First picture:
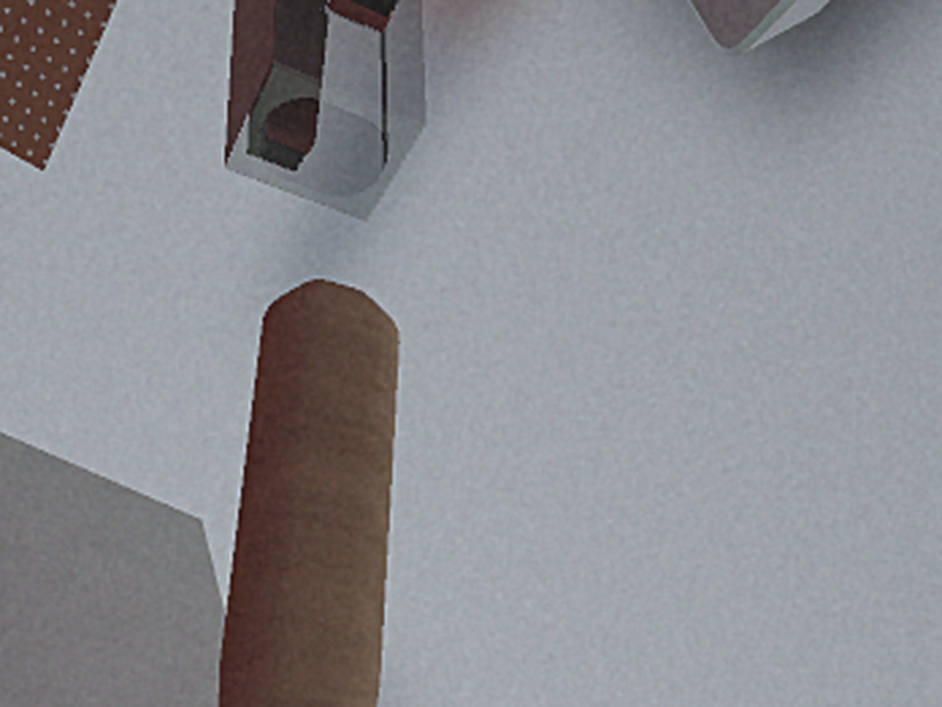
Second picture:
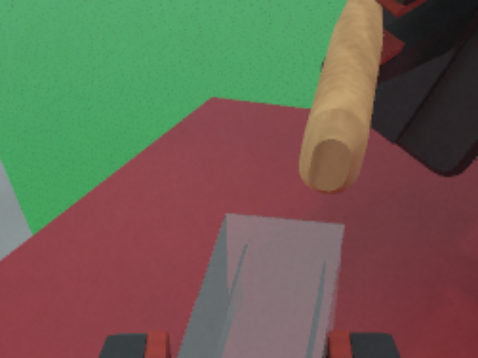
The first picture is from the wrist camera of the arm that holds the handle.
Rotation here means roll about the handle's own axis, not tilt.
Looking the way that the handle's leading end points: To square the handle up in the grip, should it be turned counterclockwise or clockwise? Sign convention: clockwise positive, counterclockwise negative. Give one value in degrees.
-17

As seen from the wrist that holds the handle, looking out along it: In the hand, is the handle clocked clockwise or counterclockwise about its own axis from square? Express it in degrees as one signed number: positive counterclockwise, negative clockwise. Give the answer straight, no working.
-17

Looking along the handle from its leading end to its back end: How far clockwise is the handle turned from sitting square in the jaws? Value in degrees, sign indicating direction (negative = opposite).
-17

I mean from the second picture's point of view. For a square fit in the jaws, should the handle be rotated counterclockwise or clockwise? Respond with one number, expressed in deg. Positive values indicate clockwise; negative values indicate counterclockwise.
17
